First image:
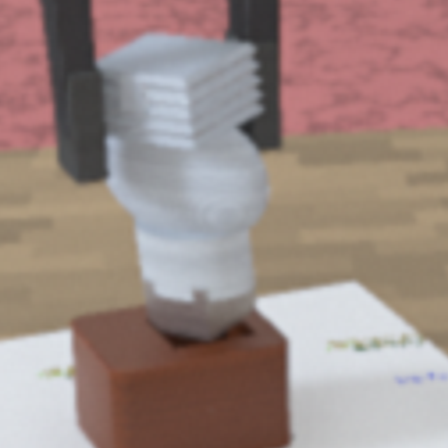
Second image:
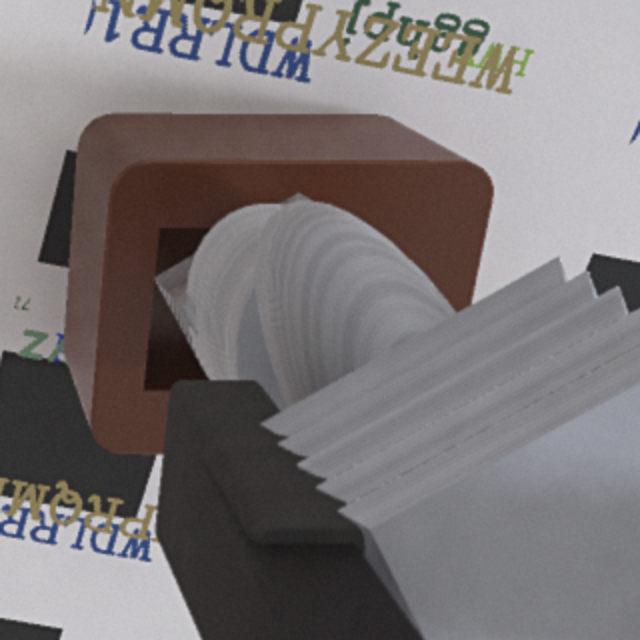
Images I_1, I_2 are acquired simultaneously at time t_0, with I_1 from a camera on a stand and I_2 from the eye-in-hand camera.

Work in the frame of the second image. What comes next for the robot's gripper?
Swing the held piece's back end 6 degrees left, pivoting on its leading end. Turn it 32 degrees clockwise, as seen from its back end. Move the held piece 3 mm toward the bottom of the picture. Then slide it straight in.

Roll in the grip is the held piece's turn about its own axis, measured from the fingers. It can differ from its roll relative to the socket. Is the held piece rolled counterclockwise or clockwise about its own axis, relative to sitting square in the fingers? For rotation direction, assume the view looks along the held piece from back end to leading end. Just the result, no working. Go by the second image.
counterclockwise
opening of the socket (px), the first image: x=200, y=326
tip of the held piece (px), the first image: x=204, y=321
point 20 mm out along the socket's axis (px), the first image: x=198, y=243
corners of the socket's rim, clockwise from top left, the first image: x=145, y=318, x=226, y=304, x=258, y=334, x=173, y=349
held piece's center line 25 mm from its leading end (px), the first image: x=189, y=218
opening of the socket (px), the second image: x=238, y=312
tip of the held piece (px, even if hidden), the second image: x=248, y=291
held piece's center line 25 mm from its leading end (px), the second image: x=347, y=377
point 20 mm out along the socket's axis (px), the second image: x=289, y=380
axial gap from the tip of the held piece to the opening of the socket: 2 mm
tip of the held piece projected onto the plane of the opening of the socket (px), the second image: x=243, y=284
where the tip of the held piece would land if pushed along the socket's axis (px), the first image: x=205, y=331
